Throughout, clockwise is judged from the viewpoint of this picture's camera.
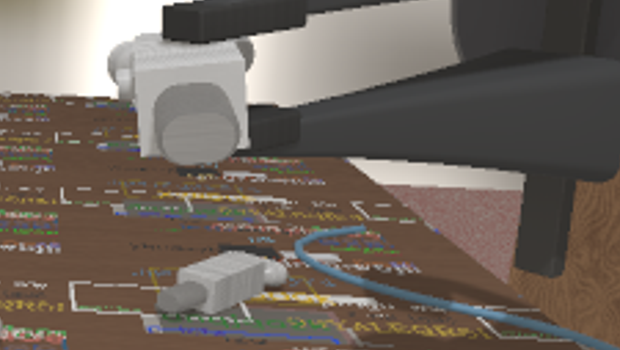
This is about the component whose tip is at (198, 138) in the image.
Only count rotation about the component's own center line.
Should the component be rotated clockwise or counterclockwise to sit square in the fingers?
clockwise
